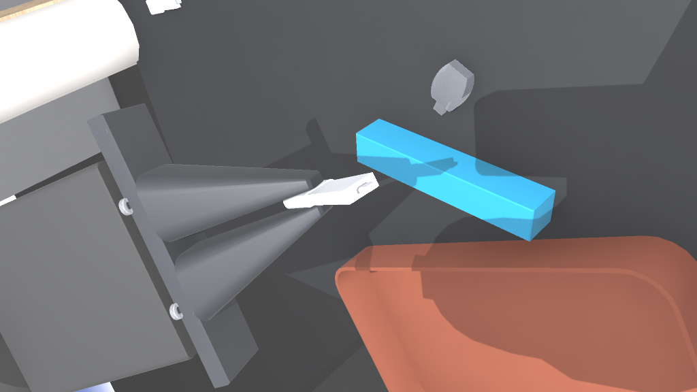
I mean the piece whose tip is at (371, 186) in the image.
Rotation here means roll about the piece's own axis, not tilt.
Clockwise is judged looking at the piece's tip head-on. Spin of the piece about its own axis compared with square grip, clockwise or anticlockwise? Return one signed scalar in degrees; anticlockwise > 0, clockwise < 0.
5
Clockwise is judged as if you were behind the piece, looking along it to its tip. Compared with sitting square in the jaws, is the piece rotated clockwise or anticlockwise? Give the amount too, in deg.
Clockwise, 5 degrees
